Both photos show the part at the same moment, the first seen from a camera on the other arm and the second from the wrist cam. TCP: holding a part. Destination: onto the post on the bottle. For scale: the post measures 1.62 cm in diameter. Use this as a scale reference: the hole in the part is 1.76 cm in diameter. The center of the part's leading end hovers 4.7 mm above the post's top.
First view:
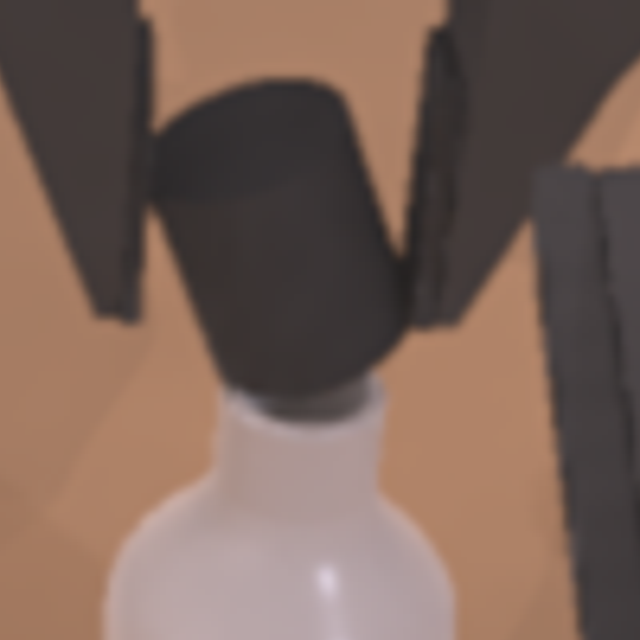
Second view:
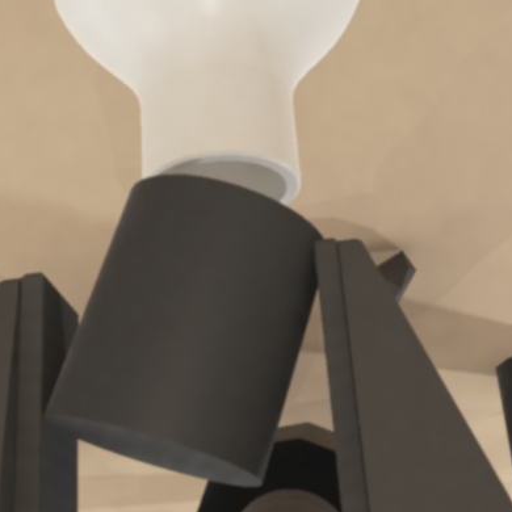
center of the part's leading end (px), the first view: [313, 335]
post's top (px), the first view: [303, 386]
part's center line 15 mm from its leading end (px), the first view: [269, 210]
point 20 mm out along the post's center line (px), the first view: [321, 210]
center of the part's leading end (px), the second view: [230, 223]
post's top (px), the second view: [223, 192]
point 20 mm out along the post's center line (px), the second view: [235, 379]
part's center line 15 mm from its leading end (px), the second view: [182, 365]
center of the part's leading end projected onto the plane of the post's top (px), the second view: [227, 181]
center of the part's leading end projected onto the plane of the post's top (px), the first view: [309, 374]

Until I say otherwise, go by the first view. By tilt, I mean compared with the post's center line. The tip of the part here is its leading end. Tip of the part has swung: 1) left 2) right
2

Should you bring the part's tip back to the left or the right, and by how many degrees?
The left, 20.6°

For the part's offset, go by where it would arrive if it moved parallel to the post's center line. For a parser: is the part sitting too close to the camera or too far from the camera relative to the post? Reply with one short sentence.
It is too far from the camera.

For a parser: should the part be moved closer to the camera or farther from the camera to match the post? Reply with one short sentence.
It should be moved closer to the camera.

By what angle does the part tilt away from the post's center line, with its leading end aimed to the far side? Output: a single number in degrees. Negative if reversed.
3.7

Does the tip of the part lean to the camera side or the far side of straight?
It leans to the far side, by 3.7°.

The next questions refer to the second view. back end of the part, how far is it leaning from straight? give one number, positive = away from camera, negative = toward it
+3.3°

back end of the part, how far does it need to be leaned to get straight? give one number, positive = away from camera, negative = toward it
-3.3°
